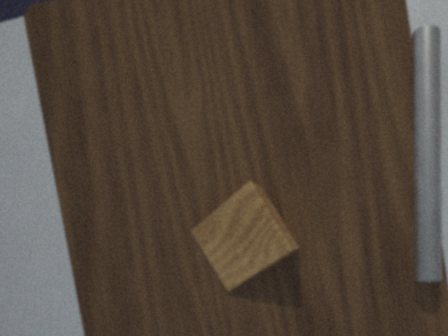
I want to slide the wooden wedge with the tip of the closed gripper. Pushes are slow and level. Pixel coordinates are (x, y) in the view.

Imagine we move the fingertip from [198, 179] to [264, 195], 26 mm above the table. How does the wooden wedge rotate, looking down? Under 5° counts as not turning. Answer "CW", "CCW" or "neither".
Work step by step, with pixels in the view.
In the view, it goes mostly right.
The center of mass is at [251, 233]. Projected to the push's height, it's at [246, 233].
The push's line passes above the center of mass.
Pushing right, above the center of mass, turns it clockwise.
Answer: CW
